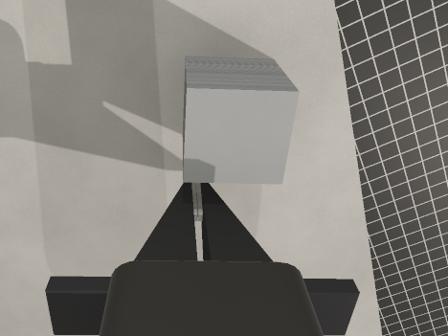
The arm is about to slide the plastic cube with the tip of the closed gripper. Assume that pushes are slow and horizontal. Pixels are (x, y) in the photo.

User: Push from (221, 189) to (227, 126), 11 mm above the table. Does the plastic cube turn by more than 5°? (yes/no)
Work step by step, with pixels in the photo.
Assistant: In the photo, it goes mostly up.
The center of mass is at (231, 116). Projected to the push's height, it's at (228, 108).
The push's line passes through the center of mass.
Pushing up, through the center of mass, slides it with almost no turn.
Answer: no
